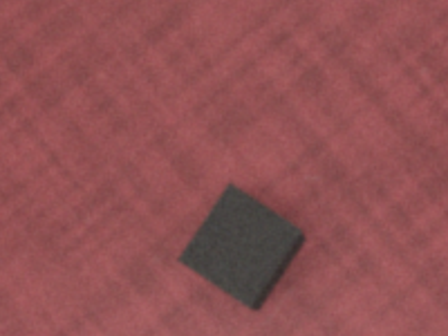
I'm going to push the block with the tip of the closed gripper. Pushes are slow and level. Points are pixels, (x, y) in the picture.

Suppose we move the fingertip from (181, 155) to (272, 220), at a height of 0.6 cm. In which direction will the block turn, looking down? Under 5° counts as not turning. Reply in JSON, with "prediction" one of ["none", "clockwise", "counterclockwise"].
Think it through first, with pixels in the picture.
In the picture, it goes mostly right.
The center of mass is at (244, 249).
The push's line passes above the center of mass.
Pushing right, above the center of mass, turns it clockwise.
Answer: {"prediction": "clockwise"}
